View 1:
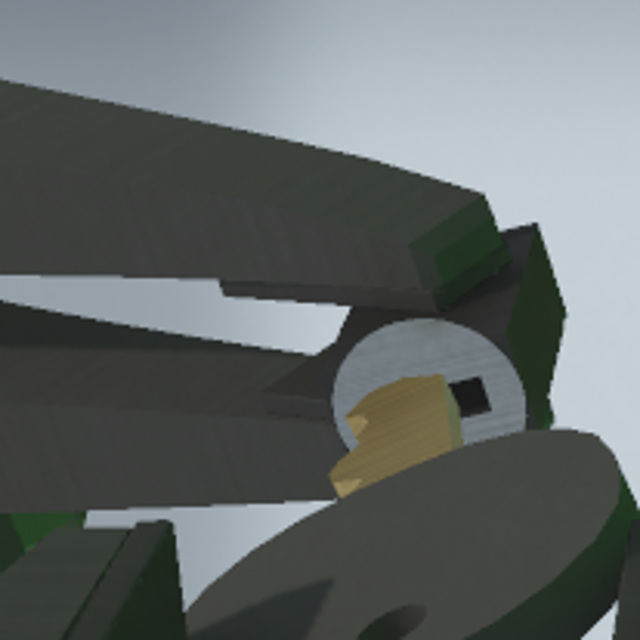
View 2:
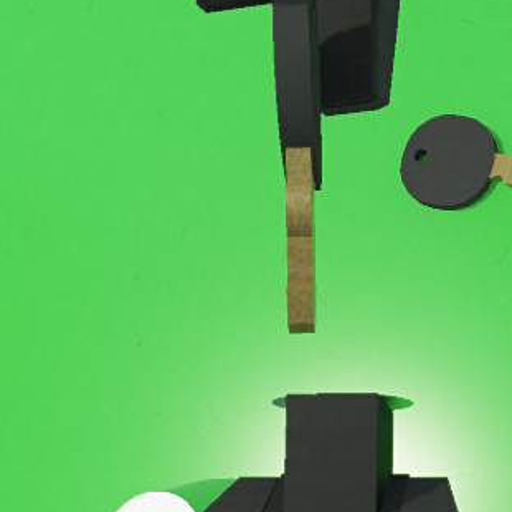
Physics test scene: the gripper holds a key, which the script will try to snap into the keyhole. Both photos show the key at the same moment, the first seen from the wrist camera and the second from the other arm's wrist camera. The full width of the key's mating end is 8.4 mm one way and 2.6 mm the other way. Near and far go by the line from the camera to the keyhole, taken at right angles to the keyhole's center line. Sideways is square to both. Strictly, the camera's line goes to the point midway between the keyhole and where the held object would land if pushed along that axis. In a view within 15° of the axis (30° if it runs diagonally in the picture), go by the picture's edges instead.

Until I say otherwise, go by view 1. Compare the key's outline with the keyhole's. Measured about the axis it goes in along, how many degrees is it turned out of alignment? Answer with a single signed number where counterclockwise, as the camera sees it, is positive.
+7 degrees

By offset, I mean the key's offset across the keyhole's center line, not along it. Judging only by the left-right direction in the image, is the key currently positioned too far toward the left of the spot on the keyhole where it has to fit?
Yes

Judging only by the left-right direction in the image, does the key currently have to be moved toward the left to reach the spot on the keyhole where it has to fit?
No

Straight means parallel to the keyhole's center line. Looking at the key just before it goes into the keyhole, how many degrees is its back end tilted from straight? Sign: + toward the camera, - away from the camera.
+10°

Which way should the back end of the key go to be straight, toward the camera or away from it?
Away from the camera, by 10°.

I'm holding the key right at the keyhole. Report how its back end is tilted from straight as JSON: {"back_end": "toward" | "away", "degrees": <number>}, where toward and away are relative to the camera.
{"back_end": "toward", "degrees": 10}

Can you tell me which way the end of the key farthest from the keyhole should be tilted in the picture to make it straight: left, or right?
Left

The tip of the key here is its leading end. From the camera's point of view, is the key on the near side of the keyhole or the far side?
The near side.
